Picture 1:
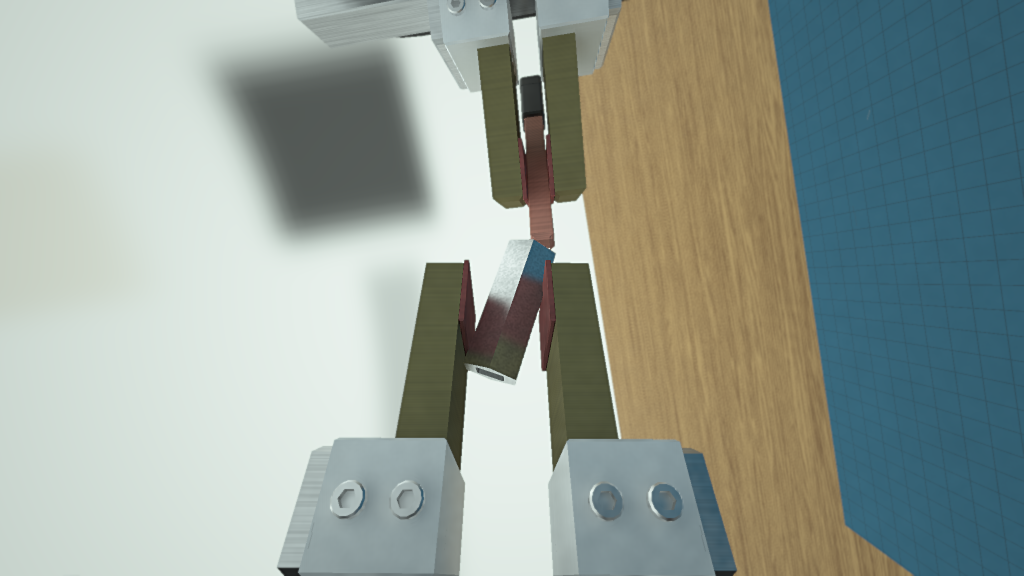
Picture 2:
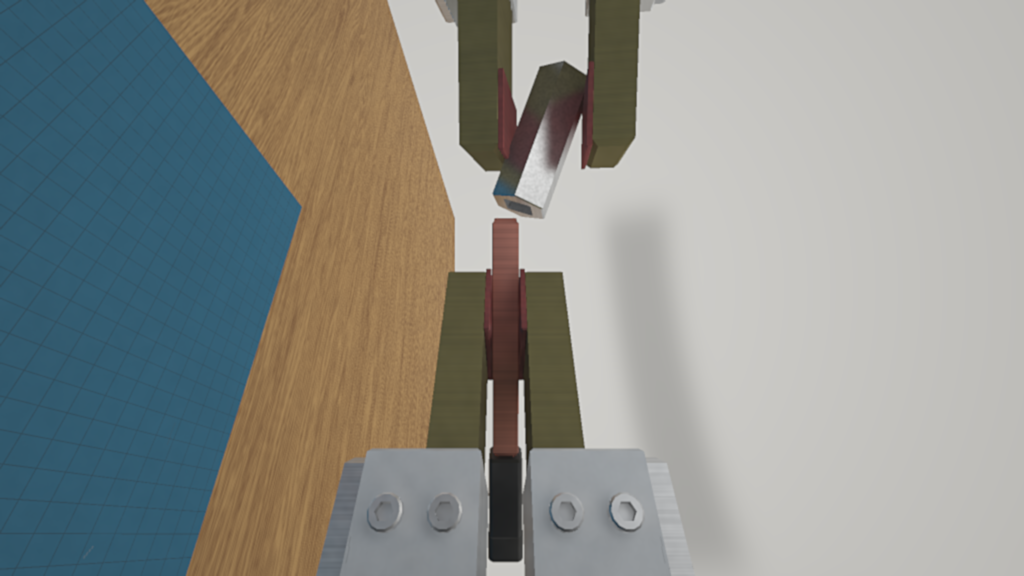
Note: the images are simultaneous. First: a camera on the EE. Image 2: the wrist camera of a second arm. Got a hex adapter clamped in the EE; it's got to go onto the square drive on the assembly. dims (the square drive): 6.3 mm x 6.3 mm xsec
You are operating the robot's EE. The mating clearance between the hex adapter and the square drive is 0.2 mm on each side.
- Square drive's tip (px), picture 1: x=543, y=244
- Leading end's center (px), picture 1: x=531, y=252
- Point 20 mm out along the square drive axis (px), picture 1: x=547, y=307
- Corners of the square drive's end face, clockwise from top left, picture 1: x=532, y=238, x=552, y=236, x=553, y=249, x=534, y=251
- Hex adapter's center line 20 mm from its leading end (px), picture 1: x=508, y=320
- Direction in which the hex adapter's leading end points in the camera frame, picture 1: [0.31, -0.87, 0.38]
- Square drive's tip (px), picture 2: x=505, y=218
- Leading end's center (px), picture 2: x=518, y=207
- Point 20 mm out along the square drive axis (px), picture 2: x=505, y=133
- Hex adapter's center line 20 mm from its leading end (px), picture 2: x=546, y=131
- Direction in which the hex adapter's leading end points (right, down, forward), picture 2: [-0.34, 0.94, -0.09]
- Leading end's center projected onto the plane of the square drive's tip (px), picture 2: x=518, y=218
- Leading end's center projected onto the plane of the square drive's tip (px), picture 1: x=531, y=244

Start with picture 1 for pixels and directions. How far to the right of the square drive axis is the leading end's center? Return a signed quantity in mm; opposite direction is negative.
-3.1

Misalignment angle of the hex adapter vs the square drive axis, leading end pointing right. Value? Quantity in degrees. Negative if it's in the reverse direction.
19.4

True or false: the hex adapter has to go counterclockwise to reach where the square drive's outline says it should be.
True.

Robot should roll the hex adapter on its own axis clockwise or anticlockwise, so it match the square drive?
anticlockwise

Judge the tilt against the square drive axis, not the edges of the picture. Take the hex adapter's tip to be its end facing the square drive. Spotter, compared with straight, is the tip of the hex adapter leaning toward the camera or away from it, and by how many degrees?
Toward the camera, 9.6°

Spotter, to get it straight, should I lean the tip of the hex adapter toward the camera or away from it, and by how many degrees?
Away from the camera, 9.6°

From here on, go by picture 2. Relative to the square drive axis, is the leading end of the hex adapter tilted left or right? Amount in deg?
19.6° left

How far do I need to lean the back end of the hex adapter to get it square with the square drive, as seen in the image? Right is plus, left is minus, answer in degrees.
-19.6°
